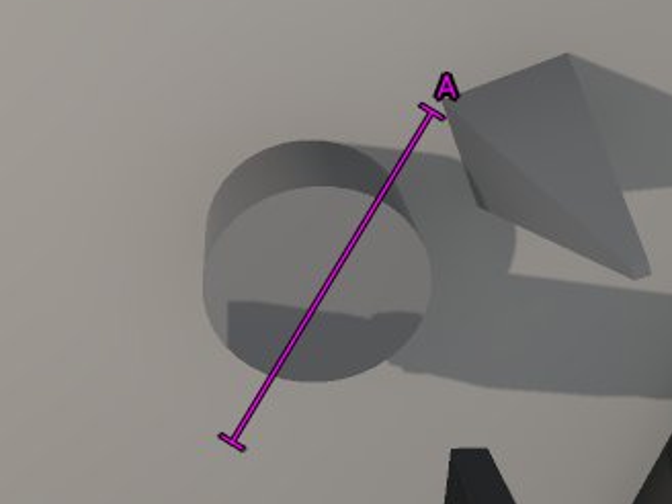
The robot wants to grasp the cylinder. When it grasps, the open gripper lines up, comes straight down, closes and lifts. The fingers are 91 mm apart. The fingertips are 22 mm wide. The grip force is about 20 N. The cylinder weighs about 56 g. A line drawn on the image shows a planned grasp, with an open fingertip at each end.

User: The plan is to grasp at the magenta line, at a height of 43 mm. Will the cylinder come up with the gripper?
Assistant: No
